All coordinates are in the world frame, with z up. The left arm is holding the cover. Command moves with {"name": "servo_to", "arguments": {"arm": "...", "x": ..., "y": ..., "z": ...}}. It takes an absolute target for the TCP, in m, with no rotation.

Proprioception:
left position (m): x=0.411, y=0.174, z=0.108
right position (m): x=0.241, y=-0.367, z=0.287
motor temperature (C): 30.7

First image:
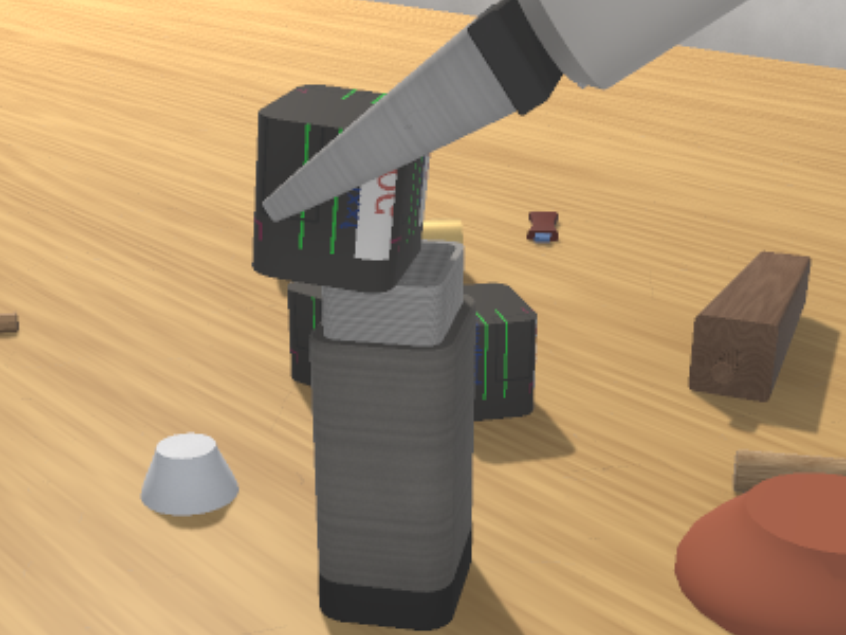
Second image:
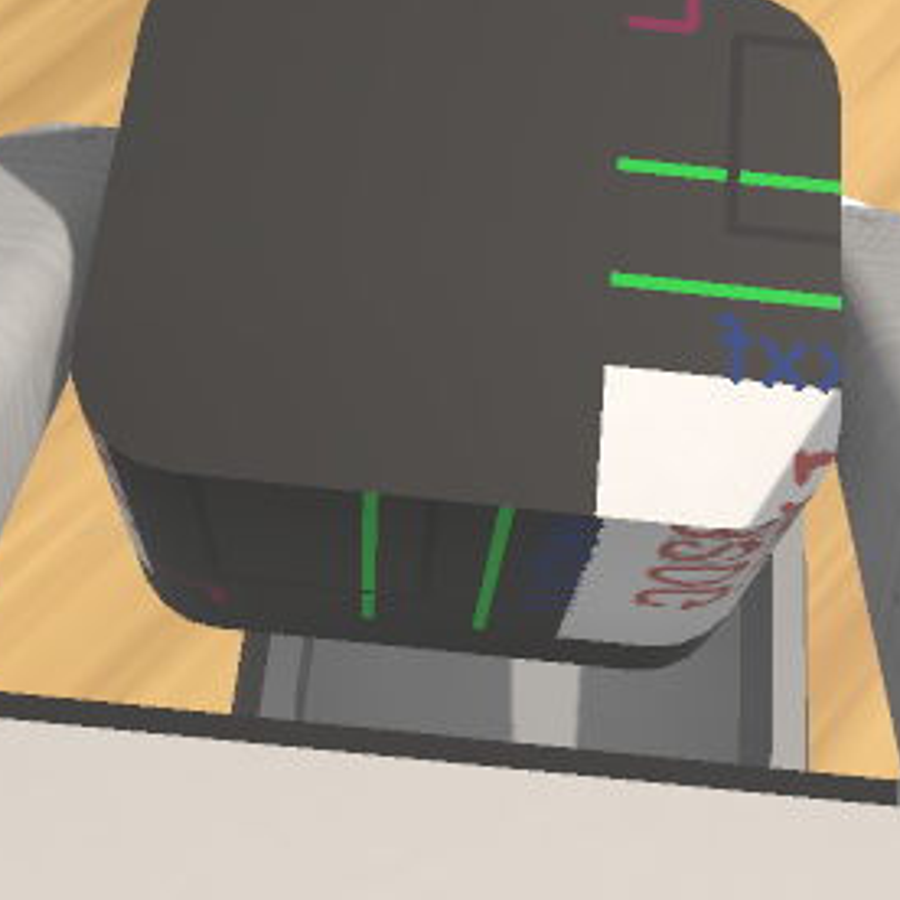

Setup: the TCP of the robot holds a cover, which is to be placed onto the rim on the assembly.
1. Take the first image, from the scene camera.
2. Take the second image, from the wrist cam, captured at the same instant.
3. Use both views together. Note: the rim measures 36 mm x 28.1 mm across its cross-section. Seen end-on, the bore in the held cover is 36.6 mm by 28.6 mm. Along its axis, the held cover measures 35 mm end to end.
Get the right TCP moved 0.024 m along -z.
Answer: {"name": "servo_to", "arguments": {"arm": "right", "x": 0.241, "y": -0.367, "z": 0.263}}
